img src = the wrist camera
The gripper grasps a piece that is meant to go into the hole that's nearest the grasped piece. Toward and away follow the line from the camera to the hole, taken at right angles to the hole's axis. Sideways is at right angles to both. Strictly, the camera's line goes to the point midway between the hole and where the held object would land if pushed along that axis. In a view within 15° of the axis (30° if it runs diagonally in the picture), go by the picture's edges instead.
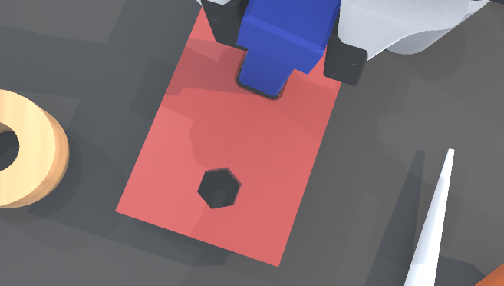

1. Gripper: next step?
It's lined up and straight, so guide it straight in.
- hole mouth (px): (263, 71)
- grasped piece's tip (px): (264, 71)
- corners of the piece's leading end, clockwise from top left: (252, 44), (290, 61), (276, 97), (237, 81)
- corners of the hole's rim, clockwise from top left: (250, 41), (292, 60), (277, 101), (233, 83)
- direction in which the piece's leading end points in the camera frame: [-0.23, 0.11, 0.97]
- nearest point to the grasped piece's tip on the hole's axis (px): (264, 70)
